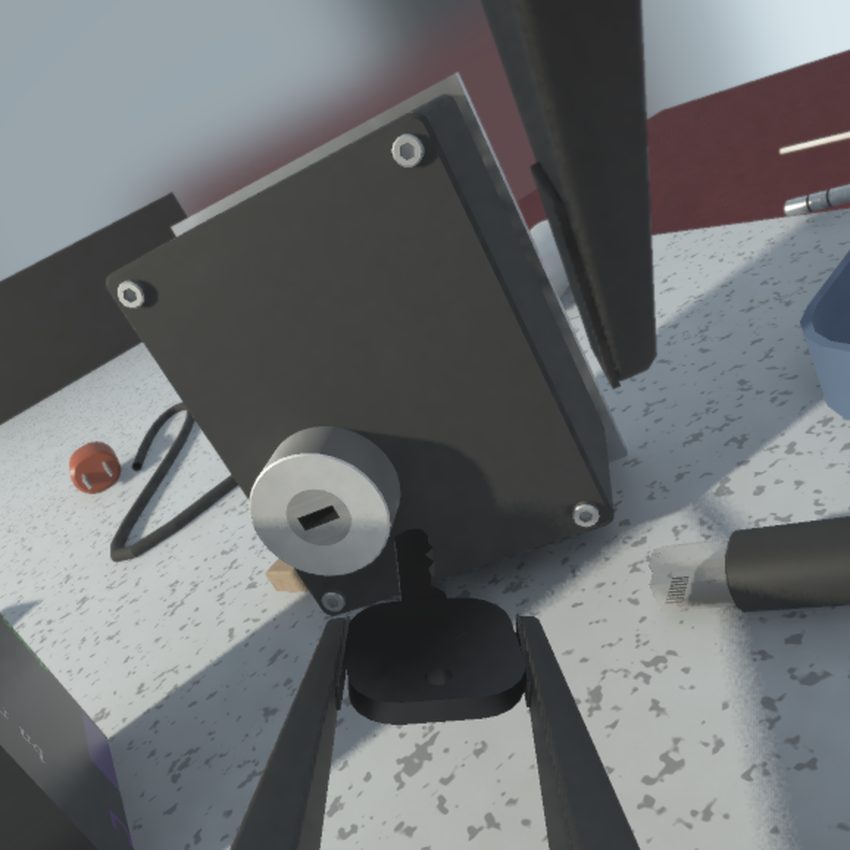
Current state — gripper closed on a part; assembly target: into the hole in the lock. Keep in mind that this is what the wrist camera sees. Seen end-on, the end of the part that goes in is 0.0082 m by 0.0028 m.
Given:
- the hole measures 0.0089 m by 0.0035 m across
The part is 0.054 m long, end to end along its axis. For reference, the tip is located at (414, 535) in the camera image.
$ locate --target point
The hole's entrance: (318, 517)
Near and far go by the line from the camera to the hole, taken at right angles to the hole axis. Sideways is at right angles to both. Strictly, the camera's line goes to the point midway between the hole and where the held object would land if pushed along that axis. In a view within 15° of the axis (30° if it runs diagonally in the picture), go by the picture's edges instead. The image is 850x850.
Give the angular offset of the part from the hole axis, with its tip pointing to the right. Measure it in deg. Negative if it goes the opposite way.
-10

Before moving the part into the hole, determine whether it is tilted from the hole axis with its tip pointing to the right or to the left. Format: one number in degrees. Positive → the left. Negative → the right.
10

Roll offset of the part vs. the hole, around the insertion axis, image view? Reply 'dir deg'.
cw 26

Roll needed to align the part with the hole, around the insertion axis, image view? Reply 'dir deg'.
ccw 26

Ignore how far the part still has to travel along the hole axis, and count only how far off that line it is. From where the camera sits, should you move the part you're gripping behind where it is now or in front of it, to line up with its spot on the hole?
Behind

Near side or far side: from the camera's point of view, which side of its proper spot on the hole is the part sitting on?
Near side

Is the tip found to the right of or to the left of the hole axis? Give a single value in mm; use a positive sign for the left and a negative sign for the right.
-19.8

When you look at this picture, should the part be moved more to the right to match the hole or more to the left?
left

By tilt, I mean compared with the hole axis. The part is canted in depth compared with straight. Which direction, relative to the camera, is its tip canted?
Away from the camera

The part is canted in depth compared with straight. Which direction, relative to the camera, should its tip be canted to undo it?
Toward the camera

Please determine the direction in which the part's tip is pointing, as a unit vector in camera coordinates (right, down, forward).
[-0.11, -0.34, 0.94]

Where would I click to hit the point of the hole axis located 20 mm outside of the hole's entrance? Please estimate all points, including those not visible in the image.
(291, 574)

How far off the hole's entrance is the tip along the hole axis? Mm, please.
5.7 mm

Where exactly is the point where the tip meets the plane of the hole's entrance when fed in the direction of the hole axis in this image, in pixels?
(418, 520)
